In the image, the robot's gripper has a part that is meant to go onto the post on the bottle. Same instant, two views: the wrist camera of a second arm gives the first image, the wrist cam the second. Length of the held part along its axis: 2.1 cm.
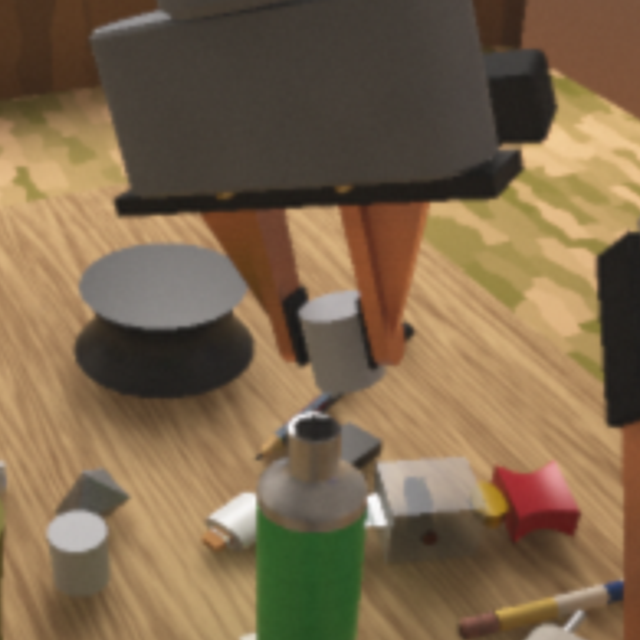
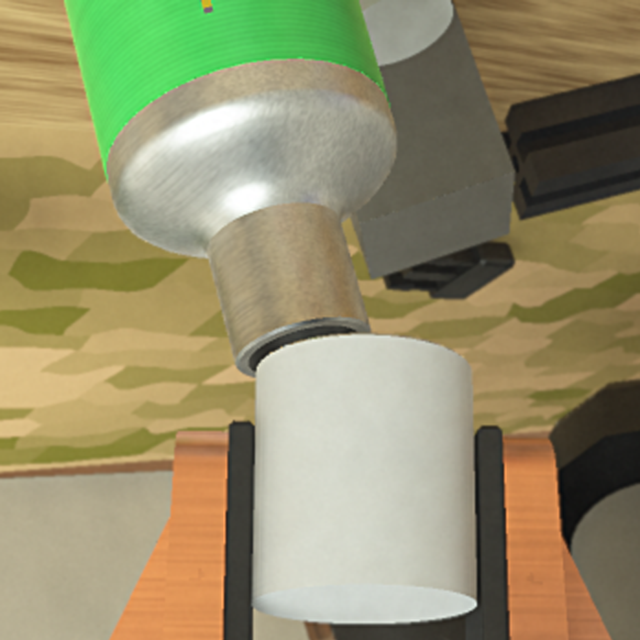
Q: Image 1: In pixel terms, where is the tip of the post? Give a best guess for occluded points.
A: [315, 427]
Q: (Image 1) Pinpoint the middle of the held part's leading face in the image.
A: [350, 377]
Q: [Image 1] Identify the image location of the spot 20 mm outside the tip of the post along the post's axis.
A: [317, 363]
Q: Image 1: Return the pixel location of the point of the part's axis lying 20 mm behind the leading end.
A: [336, 311]
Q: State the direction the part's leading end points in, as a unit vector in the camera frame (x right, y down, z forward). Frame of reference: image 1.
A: [0.22, 0.91, 0.35]
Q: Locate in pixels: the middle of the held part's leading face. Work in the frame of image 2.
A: [364, 372]
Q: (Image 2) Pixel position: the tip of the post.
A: [304, 351]
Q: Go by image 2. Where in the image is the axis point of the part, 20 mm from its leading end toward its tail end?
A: [364, 588]
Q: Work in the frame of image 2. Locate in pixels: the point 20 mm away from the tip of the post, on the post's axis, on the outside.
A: [352, 533]
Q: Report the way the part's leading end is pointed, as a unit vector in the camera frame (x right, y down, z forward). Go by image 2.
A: [0.00, -0.97, 0.23]
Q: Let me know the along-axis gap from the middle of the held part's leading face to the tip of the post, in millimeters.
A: 9 mm
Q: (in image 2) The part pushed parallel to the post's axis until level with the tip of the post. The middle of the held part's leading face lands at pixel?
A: [339, 284]
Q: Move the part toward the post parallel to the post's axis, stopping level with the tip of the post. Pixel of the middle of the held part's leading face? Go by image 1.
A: [349, 405]
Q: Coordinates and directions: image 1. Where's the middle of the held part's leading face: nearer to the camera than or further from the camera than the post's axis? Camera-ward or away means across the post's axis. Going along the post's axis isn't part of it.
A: further
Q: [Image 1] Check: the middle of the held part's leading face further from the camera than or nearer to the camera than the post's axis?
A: further
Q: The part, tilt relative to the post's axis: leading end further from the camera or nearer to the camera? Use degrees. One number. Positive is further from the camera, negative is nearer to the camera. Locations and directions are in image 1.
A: -6
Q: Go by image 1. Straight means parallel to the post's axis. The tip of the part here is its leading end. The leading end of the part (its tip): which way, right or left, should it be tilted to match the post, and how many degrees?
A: Left, 14°
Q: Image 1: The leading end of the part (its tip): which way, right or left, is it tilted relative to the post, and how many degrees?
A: Right, 14°
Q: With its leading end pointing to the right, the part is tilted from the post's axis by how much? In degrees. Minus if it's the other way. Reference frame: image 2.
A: 15
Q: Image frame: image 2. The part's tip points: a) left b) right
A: b
